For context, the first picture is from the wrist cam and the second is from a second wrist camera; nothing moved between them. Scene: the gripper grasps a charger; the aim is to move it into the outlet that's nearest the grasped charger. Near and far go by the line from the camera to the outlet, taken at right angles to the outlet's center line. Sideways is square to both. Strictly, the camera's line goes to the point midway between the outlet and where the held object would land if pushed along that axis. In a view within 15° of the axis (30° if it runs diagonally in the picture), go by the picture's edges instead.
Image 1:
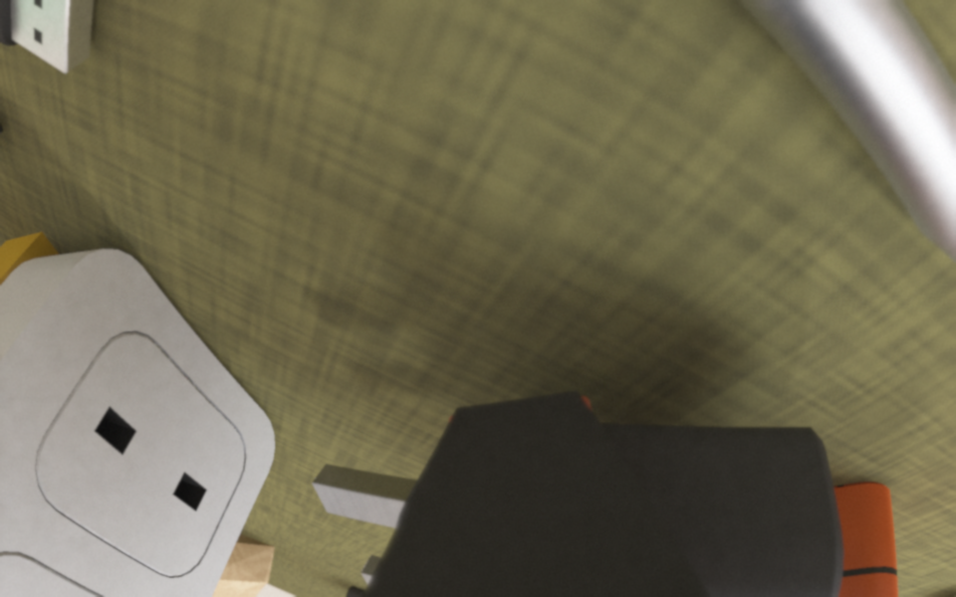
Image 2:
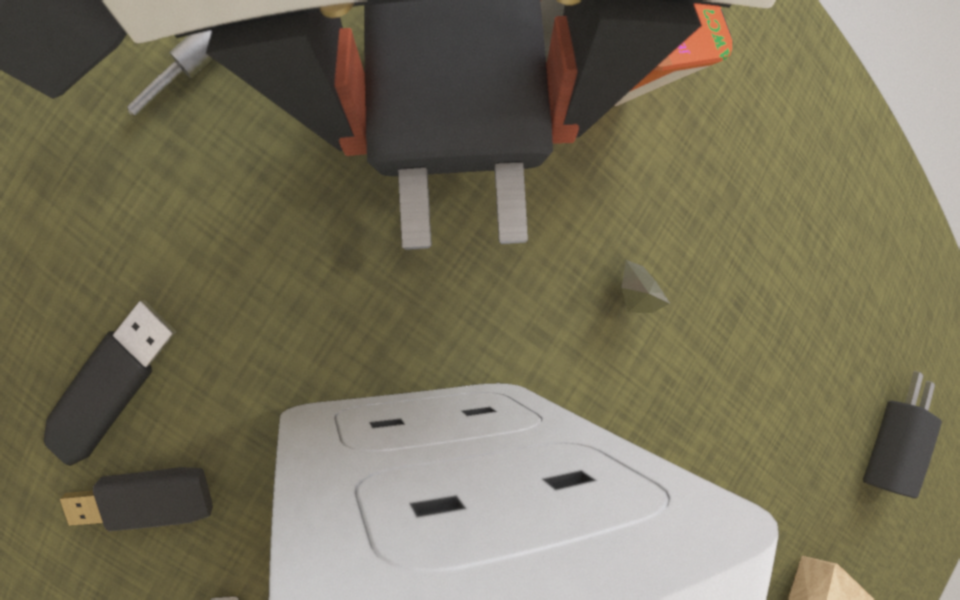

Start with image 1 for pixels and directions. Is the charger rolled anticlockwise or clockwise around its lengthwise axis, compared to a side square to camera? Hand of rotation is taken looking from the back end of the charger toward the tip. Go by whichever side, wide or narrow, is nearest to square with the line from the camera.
clockwise
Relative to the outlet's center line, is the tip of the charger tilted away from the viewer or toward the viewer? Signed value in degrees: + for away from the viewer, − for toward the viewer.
1
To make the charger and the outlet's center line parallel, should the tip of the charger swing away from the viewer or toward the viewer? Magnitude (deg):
toward, 1°
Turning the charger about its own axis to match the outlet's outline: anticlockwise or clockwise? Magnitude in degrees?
anticlockwise, 18°
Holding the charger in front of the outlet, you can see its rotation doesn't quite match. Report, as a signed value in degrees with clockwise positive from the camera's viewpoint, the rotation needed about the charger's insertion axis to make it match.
-18 degrees
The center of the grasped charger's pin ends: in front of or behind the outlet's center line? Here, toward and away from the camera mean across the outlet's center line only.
behind
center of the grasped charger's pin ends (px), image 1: (348, 534)
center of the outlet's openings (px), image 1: (154, 464)
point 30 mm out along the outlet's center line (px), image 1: (269, 502)
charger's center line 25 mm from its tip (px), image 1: (499, 566)
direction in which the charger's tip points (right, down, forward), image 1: [-0.93, 0.00, 0.36]
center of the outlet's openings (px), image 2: (433, 417)
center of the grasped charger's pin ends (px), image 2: (465, 245)
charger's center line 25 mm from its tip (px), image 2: (459, 138)
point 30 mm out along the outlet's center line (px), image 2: (425, 287)
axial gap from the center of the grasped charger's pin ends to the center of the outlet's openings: 38.9 mm
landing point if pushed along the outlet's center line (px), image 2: (473, 410)
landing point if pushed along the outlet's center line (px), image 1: (189, 485)
